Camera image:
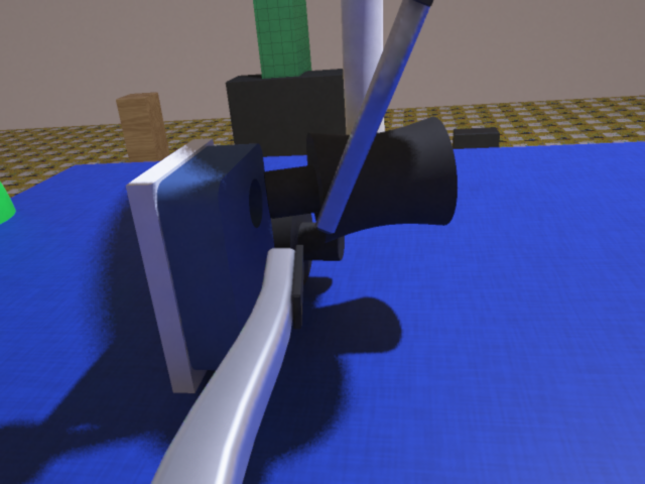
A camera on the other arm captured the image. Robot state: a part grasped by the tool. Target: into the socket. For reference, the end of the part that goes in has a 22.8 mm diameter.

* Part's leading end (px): (267, 195)
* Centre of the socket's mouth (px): (256, 203)
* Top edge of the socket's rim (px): (255, 178)
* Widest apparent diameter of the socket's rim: 49 px
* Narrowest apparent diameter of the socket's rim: 14 px
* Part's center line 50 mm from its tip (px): (369, 181)
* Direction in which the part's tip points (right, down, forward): [-0.98, 0.15, -0.10]
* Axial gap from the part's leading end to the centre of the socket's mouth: 5.3 mm
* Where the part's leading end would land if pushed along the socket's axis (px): (256, 195)
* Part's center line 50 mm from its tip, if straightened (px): (372, 192)
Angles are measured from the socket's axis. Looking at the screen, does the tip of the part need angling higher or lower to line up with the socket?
Higher
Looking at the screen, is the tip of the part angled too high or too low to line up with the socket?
Too low
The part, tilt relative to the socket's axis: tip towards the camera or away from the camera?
Towards
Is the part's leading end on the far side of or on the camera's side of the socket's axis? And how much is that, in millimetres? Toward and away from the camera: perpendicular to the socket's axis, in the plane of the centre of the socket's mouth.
Far side, 0.9 mm
